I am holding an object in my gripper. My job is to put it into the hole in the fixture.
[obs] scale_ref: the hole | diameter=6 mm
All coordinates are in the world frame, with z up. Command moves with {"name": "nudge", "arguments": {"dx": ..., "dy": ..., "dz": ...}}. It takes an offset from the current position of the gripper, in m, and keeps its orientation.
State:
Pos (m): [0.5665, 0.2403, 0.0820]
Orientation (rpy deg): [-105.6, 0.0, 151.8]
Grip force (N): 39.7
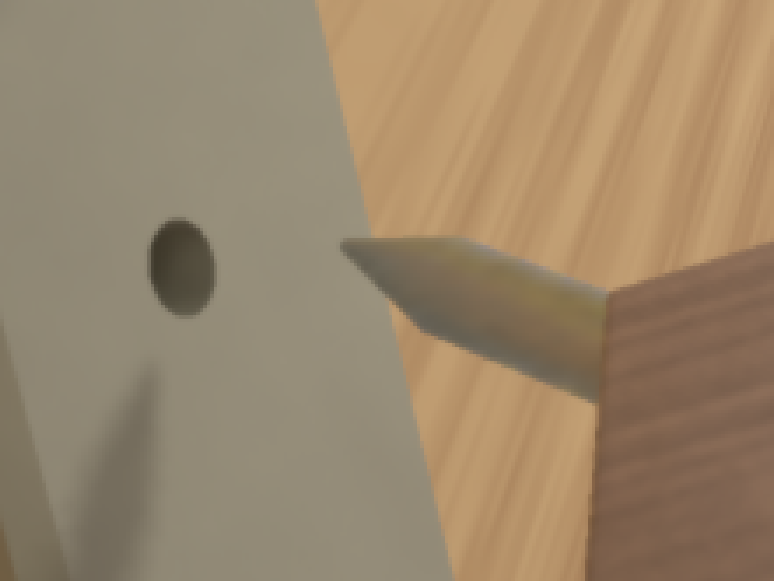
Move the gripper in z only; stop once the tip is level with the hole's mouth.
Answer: {"name": "nudge", "arguments": {"dx": 0.0000, "dy": 0.0000, "dz": -0.0122}}
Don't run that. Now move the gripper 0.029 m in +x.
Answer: {"name": "nudge", "arguments": {"dx": 0.0290, "dy": 0.0000, "dz": 0.0000}}
